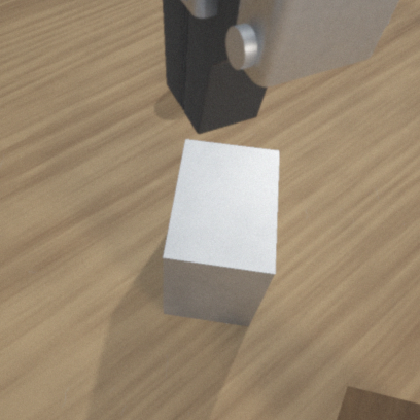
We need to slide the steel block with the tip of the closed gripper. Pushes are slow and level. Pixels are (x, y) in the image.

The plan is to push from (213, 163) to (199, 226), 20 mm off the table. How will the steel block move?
It slides, and turns counterclockwise by about 10° (seen from above).
